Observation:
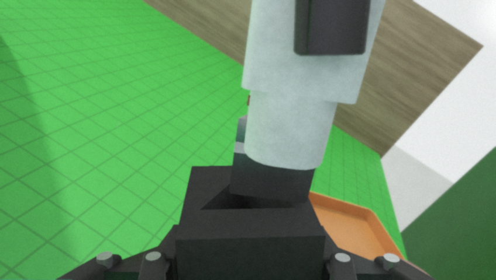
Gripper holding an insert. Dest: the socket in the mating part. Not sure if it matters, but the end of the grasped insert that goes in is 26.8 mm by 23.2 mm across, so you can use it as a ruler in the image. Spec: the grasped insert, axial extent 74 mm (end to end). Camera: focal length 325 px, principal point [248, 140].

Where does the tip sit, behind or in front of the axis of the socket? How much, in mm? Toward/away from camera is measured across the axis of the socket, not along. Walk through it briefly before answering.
Tip at [267, 186], socket at [246, 194]
Gap along the axis ≈ 3.0 mm
Pushed straight in, it lands at [266, 193]
Its miss has a component of 1.2 px away from the viewer
Scale that way ≈ 1.4 px/mm
Offset = 1.2 / 1.4 = 0.9 mm
Answer: 0.9 mm behind

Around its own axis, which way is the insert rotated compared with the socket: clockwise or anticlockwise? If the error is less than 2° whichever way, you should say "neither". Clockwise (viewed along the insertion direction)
Clockwise

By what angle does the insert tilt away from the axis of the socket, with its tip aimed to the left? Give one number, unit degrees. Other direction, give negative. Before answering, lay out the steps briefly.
Tip at [267, 186]
30 mm back along its center line: [281, 109]
If it were straight, that would be at [270, 106]
The difference has a component of 11.2 px to the right
At about 3.07 px/mm, that's 11.2 / 3.07 = 3.6 mm
Its tail end leans asin(3.6 / 30) = 7° that way, so its tip points to the left
Answer: 7

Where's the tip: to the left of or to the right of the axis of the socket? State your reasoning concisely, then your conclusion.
Tip at [267, 186], socket at [246, 194]
Gap along the axis ≈ 3.0 mm
Pushed straight in, it lands at [266, 193]
Its miss has a component of 20.3 px to the right
Scale that way ≈ 2.74 px/mm
Offset = 20.3 / 2.74 = 7.4 mm
Answer: Right

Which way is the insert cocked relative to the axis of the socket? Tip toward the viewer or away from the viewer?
Away

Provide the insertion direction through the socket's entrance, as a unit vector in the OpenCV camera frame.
[-0.01, 0.93, 0.36]

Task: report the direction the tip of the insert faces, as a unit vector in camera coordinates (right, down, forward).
[-0.13, 0.89, 0.43]
